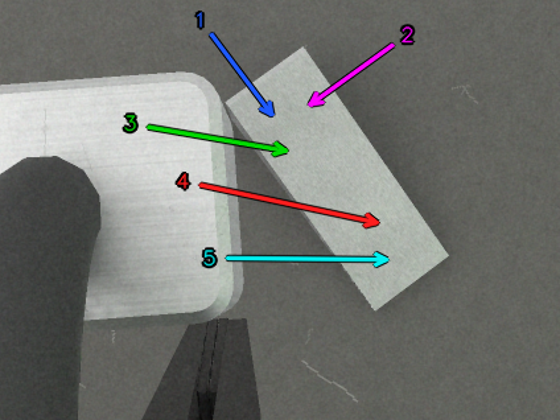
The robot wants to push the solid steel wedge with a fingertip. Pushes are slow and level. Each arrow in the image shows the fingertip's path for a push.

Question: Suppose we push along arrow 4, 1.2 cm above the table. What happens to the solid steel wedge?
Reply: It slides, and turns counterclockwise by about 20° (seen from above).
